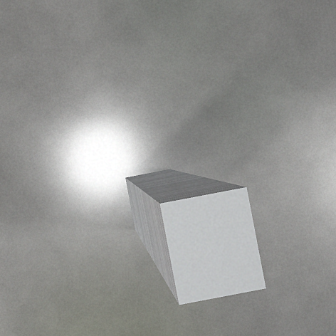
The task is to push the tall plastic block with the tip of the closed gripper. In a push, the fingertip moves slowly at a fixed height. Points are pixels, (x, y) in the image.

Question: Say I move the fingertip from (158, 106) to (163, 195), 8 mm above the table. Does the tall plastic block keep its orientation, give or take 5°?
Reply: No.
